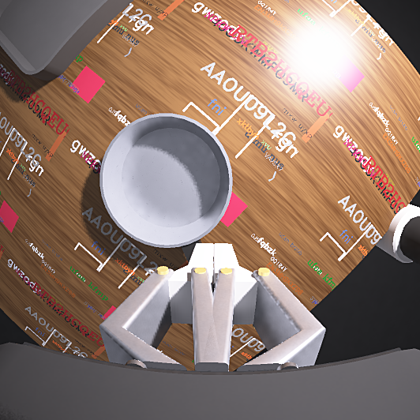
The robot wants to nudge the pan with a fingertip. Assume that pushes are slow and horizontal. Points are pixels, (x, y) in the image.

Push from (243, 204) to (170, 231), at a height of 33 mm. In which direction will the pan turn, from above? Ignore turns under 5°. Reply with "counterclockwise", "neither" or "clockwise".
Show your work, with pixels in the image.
In the image, it goes mostly left.
The center of mass is at (170, 185).
The push's line passes below the center of mass.
Pushing left, below the center of mass, turns it clockwise.
Answer: clockwise
